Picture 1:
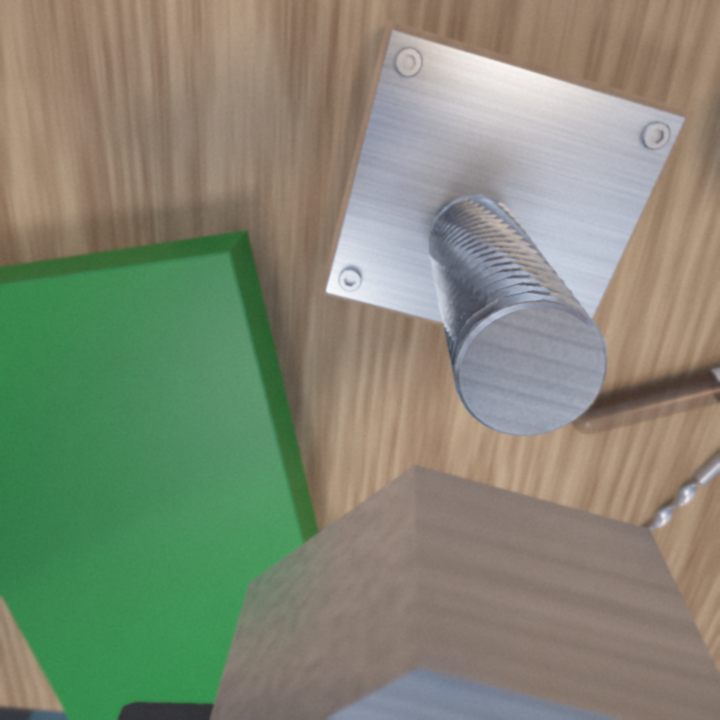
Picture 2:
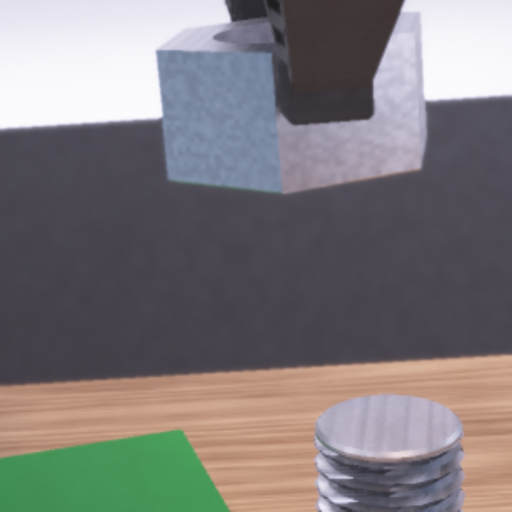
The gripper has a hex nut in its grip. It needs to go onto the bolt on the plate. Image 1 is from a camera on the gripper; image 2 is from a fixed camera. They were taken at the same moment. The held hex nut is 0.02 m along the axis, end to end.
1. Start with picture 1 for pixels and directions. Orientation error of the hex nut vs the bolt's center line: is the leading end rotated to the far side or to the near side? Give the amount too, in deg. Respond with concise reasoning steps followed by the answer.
If it were straight, the hex nut would be seen about 49° from end-on
It's seen about 51° from end-on
Its back end leans 51 - 49 = 2° to the far side, so its leading end points to the near side
Answer: 2° to the near side

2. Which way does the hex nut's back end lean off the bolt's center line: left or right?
Left

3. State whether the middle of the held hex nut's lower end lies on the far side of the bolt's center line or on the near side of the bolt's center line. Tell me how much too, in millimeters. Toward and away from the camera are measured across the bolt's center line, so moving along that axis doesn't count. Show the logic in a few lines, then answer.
Picture 1: leading end at (458,633), bolt at (531,374)
Picture 2: leading end at (301,158), bolt at (387,422)
Let g be the gap along the axis, d the offset away from picture 1's camera, and s the offset to the right in picture 1
s ≈ -16.4 mm
In picture 1 it looks 21.9 mm out along the axis: 0.49 g + 0.86 d + 0.15 s = 21.9
In picture 2 it looks 41.5 mm out along the axis: 0.91 g - 0.2 d - 0.36 s = 41.5
Solving: g = 40.3 mm, d = 5.4 mm
Answer: 5.4 mm to the far side

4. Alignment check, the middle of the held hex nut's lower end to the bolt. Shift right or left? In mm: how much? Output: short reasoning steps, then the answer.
Leading end at (458,633), bolt at (531,374)
Gap along the axis ≈ 40.2 mm
Pushed straight on, it lands at (435,427)
Its miss has a component of 106.3 px left
Scale that way ≈ 6.49 px/mm
Offset = 106.3 / 6.49 = 16.4 mm
Answer: 16.4 mm right
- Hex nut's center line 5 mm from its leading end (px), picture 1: (462,676)
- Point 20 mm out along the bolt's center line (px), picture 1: (562,447)
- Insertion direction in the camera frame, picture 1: [0.04, -0.45, 0.89]
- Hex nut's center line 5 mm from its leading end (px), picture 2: (298,128)
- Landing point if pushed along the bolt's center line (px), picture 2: (310,393)

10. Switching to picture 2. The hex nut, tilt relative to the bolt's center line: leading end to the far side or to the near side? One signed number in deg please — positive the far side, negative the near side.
-1

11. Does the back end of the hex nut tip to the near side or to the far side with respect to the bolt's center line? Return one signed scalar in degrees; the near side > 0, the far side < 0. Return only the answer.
-1

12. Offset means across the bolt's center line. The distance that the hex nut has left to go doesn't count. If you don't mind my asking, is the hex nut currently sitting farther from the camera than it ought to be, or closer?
farther

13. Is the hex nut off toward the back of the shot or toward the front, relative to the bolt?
Toward the back
